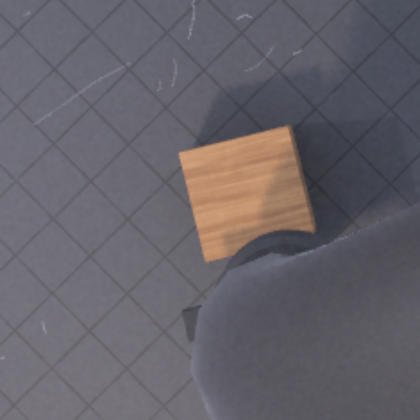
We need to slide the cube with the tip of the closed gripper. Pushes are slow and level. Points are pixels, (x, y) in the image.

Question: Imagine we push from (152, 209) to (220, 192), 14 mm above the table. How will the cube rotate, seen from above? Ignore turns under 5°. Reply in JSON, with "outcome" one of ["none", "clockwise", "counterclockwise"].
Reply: {"outcome": "none"}
